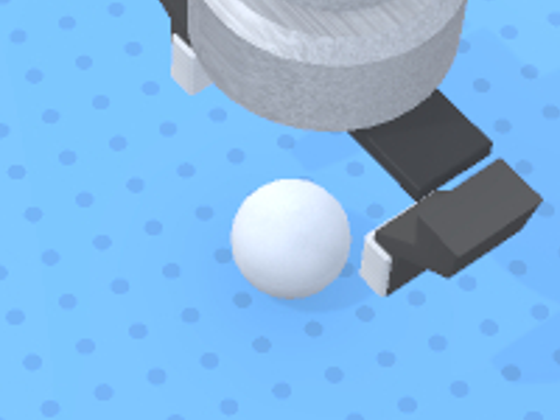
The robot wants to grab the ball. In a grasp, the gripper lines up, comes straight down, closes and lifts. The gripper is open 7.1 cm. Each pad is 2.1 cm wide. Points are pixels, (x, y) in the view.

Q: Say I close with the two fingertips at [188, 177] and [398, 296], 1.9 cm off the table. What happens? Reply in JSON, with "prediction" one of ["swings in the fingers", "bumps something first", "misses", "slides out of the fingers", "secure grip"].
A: {"prediction": "secure grip"}
